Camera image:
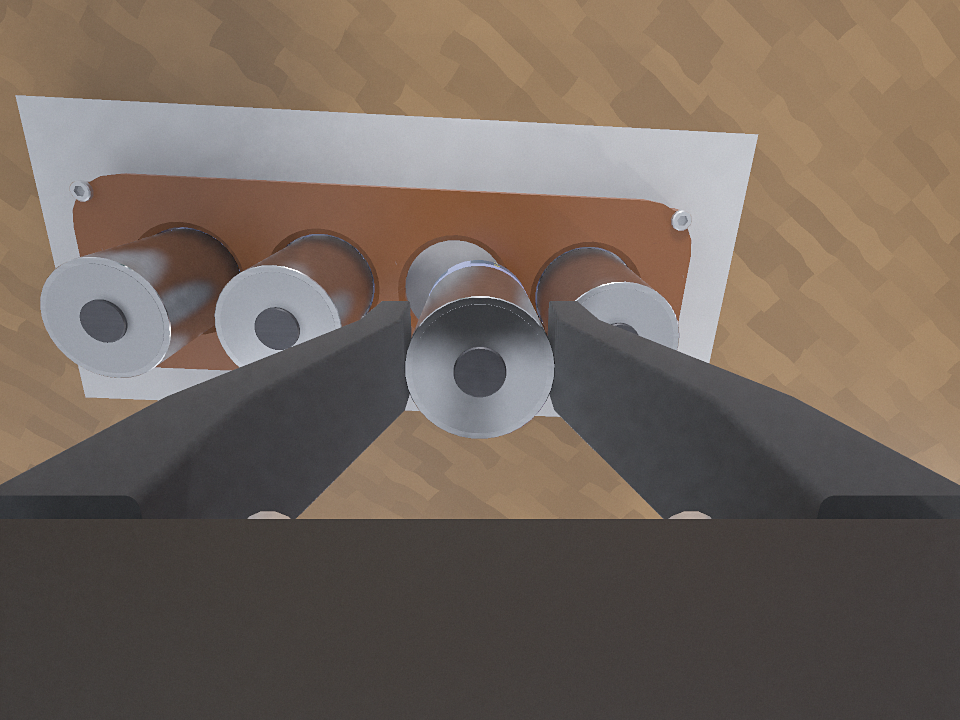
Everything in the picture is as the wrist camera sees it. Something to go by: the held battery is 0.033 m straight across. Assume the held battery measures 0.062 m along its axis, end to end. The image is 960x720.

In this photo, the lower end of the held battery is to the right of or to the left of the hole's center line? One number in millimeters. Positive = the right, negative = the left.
+8.0

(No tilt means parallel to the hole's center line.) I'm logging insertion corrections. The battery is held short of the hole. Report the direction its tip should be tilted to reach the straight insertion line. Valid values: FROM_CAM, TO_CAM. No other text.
TO_CAM

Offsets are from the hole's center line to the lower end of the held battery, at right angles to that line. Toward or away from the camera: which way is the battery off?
Away from the camera

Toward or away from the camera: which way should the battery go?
Toward the camera

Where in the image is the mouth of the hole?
(455, 292)

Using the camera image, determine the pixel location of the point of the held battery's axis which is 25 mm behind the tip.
(478, 330)

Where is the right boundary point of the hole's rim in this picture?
(505, 296)

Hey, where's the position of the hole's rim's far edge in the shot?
(452, 340)

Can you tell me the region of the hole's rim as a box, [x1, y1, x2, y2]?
[404, 241, 505, 340]

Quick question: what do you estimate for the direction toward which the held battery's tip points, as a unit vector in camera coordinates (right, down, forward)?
[-0.01, -0.29, 0.96]

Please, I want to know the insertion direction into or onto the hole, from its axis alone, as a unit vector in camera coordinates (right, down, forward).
[0.00, -0.36, 0.93]

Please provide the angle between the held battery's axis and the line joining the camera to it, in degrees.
12.3°

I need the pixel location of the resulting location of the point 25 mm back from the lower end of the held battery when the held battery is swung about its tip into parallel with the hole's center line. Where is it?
(478, 336)

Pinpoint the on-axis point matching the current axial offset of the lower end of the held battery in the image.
(453, 300)

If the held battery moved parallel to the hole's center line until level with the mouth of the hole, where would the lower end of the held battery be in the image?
(477, 303)
